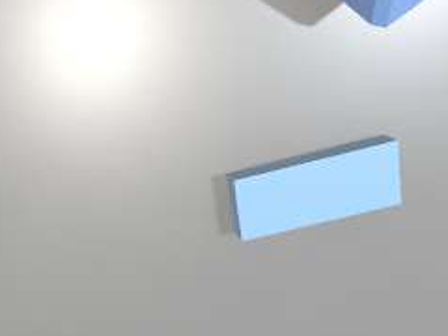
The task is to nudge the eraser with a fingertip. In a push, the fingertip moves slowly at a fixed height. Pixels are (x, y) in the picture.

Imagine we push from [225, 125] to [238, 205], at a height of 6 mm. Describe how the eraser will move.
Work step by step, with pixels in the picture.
In the picture, it goes mostly down.
The center of mass is at [312, 188].
The push's line passes left of the center of mass.
Pushing down, left of the center of mass, turns it counterclockwise.
Answer: It slides, and turns counterclockwise by about 30° (seen from above).
